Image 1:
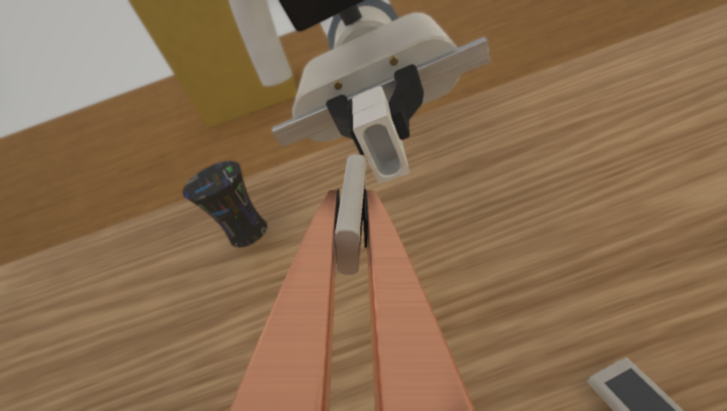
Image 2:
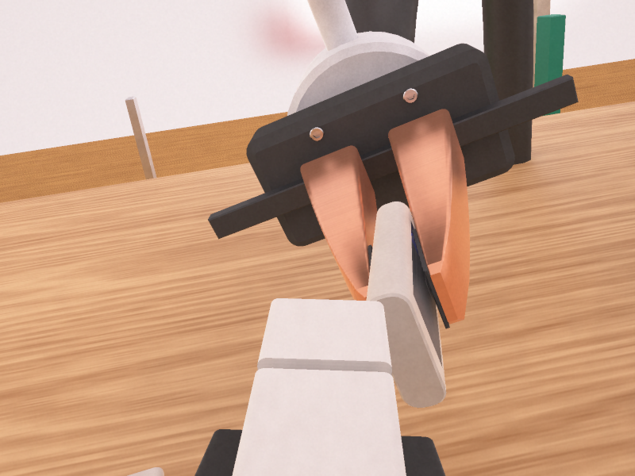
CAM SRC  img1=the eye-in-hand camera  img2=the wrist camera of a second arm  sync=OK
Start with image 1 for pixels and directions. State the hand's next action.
Swing the held cassette's back end 6° right, pivoting on its tip. Roll it 24° counterclockwise, as seen from its back end. Move the held cassette 12.5 mm right and 4.8 mm closer to the camera. Then slide it straight in.
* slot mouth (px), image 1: [382, 152]
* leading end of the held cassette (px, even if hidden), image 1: [356, 177]
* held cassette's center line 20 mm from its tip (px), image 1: [352, 208]
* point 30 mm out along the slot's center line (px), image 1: [389, 193]
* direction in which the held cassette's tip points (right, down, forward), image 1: [0.07, -0.68, 0.73]
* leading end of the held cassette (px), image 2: [406, 354]
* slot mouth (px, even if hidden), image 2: [325, 389]
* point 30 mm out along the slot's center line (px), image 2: [329, 289]
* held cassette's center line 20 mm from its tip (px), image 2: [406, 294]
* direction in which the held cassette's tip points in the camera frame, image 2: [-0.14, 0.41, -0.90]
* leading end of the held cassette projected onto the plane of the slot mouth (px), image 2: [414, 397]
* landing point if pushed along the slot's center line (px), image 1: [356, 164]
